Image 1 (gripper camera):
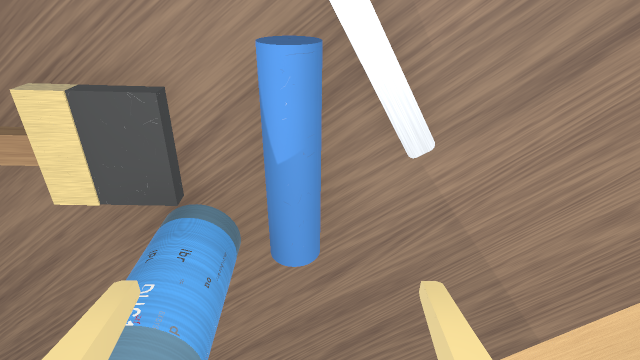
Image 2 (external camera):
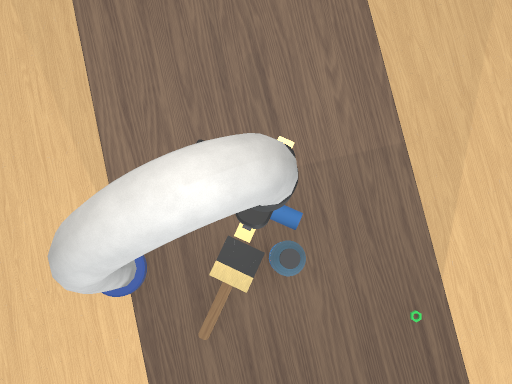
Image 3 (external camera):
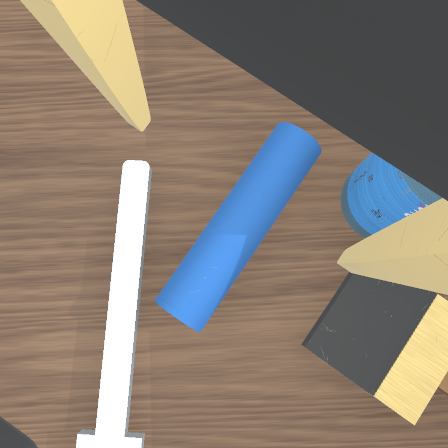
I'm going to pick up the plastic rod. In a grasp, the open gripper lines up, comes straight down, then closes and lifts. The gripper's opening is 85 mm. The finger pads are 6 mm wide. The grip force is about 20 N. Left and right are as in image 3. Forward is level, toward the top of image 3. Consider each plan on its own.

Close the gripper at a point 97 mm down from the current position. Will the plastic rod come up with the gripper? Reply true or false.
true

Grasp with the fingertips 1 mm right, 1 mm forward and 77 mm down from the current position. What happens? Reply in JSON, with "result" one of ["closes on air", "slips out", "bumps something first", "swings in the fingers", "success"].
{"result": "closes on air"}

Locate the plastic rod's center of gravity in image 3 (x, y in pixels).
(240, 224)
